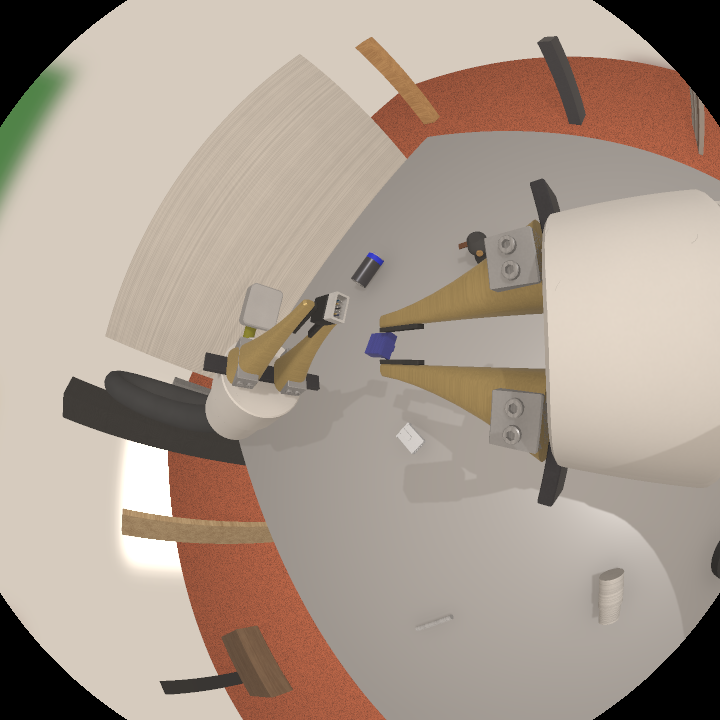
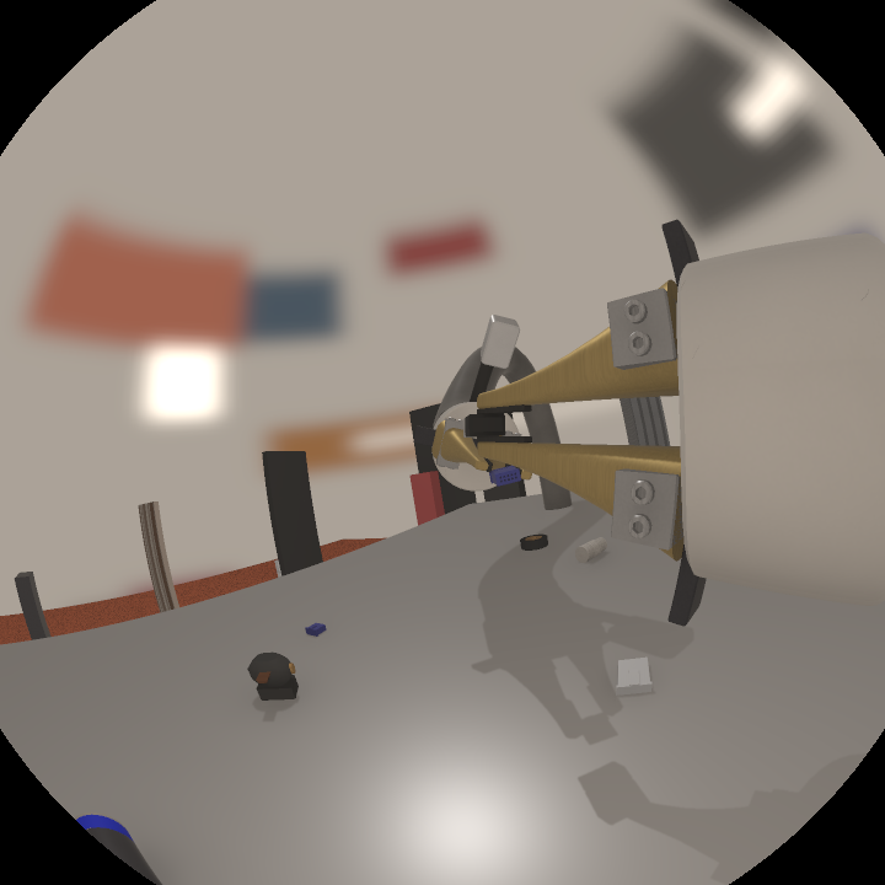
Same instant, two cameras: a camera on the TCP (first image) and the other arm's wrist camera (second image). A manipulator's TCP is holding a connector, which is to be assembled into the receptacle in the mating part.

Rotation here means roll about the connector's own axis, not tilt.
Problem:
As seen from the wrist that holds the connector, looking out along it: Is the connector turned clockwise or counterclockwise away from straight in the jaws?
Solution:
Clockwise

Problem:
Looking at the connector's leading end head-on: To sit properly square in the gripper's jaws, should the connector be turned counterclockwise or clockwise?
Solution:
Clockwise

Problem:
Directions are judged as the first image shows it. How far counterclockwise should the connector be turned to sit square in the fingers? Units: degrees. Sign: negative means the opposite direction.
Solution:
25
